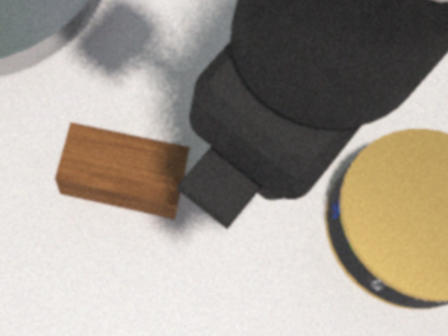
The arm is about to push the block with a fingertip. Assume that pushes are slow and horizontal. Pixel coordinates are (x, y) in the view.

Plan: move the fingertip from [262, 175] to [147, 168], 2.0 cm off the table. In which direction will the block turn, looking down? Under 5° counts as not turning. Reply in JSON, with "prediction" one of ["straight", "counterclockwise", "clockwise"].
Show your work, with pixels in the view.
In the view, it goes mostly left.
The center of mass is at [123, 171].
The push's line passes through the center of mass.
Pushing left, through the center of mass, slides it with almost no turn.
Answer: {"prediction": "straight"}
